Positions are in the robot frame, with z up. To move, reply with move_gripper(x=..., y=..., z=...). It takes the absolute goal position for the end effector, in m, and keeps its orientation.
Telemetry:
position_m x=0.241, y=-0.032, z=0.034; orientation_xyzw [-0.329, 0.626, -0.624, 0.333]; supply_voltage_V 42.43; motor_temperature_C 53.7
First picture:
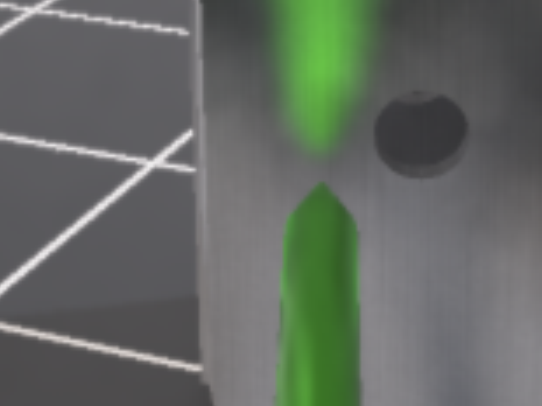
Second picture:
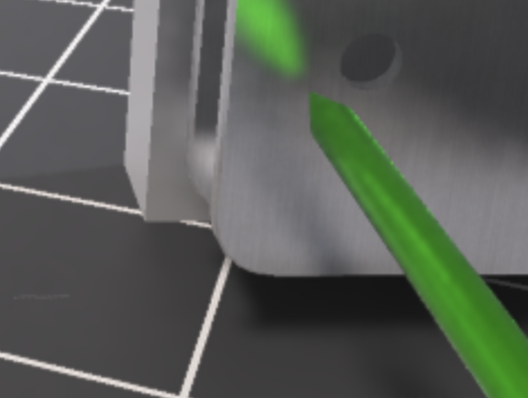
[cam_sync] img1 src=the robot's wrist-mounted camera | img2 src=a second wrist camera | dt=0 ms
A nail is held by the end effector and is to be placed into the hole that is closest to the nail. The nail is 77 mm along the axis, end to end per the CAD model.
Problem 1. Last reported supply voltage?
42.43 V
